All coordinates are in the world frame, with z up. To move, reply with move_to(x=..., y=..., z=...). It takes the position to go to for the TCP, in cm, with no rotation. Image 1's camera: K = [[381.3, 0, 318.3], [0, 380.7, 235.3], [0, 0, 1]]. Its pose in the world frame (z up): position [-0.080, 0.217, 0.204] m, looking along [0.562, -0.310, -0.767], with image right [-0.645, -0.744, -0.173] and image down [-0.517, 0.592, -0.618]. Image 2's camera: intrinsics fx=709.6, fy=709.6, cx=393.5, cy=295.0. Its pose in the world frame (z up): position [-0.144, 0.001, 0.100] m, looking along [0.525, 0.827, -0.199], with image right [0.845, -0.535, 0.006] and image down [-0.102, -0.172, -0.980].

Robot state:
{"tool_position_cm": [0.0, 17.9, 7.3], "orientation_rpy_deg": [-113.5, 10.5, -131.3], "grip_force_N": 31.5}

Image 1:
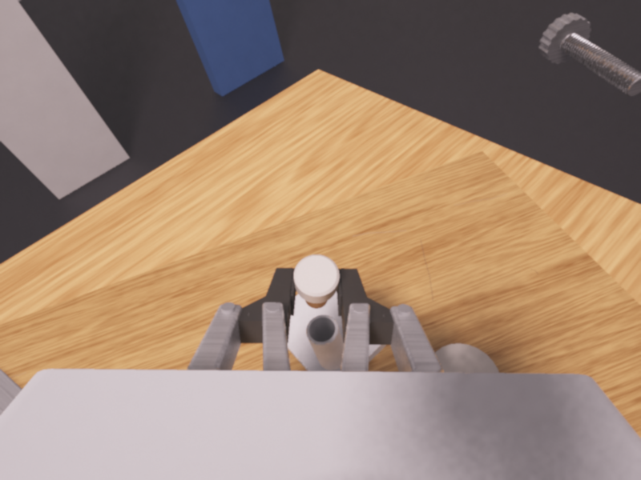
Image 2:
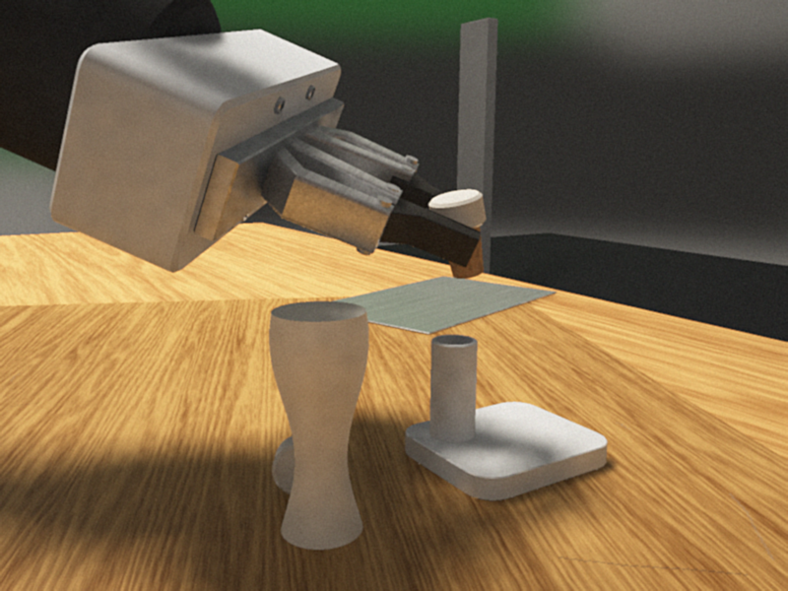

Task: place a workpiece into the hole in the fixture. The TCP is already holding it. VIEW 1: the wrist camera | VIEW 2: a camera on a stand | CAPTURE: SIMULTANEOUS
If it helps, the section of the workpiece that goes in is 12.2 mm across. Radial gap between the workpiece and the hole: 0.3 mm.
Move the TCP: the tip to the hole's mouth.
move_to(x=-0.2, y=18.3, z=5.0)
